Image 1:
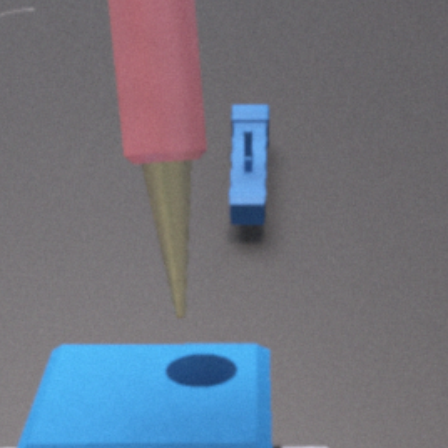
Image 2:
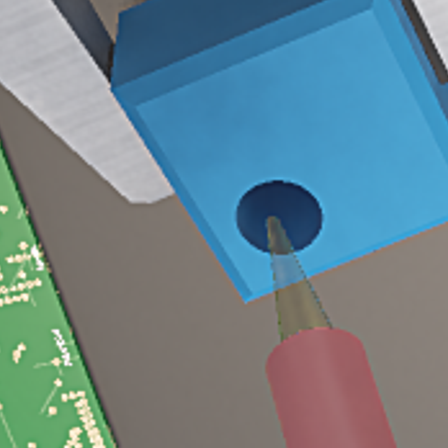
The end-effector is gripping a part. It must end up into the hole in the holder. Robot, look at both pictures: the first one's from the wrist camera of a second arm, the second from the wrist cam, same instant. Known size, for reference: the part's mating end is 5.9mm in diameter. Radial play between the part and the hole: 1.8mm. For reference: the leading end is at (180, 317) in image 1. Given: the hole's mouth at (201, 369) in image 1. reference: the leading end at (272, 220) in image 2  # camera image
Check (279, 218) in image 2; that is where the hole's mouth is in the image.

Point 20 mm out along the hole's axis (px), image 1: (196, 228)
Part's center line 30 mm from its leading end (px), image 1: (157, 63)
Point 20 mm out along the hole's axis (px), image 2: (283, 320)
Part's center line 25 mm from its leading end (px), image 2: (327, 402)
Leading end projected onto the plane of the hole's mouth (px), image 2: (270, 169)
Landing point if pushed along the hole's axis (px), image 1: (184, 391)
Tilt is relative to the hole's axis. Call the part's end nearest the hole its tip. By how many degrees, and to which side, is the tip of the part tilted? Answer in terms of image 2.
11° to the left
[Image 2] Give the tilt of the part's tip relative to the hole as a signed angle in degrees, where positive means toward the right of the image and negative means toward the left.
-11°
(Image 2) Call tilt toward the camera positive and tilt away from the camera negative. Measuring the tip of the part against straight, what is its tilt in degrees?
+14°
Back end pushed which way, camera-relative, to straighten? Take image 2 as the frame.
Toward the camera.
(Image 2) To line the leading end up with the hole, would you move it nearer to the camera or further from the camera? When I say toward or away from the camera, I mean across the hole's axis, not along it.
Further
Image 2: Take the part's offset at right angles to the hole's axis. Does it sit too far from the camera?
No.
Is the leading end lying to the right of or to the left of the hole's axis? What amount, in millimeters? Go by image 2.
Left, 0.8 mm
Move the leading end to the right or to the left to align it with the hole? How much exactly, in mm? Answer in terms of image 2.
Right, 0.8 mm
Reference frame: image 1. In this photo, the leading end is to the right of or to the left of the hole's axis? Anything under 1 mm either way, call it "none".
Left
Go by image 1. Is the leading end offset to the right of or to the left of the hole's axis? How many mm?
Left, 2.3 mm
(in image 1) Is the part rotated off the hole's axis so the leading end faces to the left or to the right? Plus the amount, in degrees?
Right, 3°
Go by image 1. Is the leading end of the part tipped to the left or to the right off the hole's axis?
Right
